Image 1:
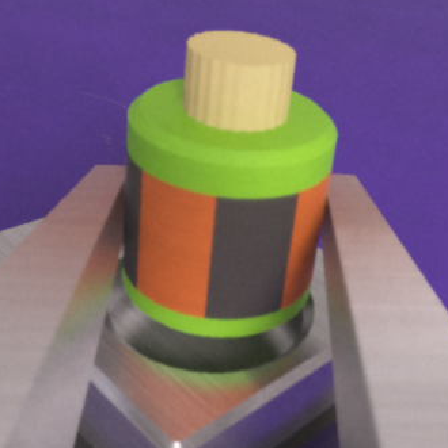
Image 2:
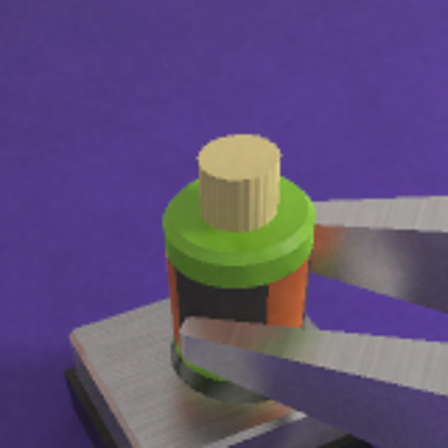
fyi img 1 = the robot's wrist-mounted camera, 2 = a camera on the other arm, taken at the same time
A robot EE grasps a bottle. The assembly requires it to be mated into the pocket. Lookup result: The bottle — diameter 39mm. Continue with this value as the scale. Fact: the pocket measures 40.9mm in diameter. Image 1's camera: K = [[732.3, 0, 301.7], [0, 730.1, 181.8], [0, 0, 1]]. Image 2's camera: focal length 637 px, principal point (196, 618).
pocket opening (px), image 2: (242, 351)
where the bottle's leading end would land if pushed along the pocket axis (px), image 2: (237, 346)
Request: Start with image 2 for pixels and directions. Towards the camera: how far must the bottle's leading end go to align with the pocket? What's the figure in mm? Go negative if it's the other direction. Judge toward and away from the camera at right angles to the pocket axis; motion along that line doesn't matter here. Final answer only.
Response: 2
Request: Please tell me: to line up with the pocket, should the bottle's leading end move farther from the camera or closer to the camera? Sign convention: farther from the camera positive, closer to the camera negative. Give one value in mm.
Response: -2
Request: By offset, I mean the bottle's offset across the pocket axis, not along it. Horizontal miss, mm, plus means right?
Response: -2 mm
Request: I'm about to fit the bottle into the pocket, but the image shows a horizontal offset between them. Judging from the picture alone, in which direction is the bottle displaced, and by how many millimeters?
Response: Left, 2 mm.
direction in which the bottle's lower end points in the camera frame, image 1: [-0.14, 0.88, 0.46]
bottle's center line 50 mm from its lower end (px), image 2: (239, 164)
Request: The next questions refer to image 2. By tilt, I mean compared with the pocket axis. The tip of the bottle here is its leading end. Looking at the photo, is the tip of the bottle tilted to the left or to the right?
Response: To the right.
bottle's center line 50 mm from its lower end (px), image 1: (241, 56)
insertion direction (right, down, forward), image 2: [0.02, 0.47, 0.88]
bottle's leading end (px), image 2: (237, 341)
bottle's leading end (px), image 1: (217, 283)
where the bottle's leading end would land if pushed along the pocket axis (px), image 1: (216, 291)
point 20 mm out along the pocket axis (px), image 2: (245, 291)
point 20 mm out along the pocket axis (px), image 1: (219, 216)
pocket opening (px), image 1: (209, 296)
